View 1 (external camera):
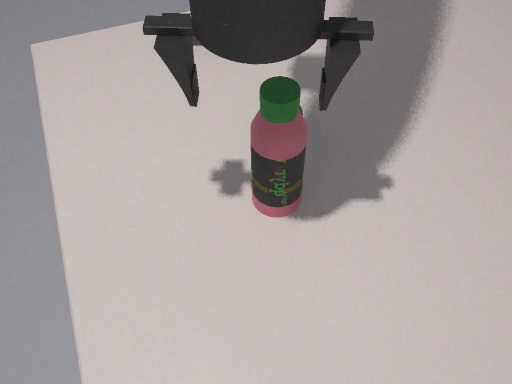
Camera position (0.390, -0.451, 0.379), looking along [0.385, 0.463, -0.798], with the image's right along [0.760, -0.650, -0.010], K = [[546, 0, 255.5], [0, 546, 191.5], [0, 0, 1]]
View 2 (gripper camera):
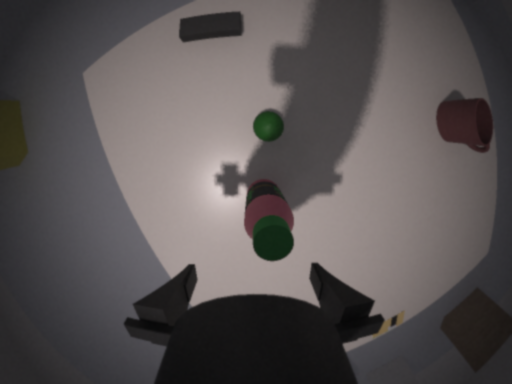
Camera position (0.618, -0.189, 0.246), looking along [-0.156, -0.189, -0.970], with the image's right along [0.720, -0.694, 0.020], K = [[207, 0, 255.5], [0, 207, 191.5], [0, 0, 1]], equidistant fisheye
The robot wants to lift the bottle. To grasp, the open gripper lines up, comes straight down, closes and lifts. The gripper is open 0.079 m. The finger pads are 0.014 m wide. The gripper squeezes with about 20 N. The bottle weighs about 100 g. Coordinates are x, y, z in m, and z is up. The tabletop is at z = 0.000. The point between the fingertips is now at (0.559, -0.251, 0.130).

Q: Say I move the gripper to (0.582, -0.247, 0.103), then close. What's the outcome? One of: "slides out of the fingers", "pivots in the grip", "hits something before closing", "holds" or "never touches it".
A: holds
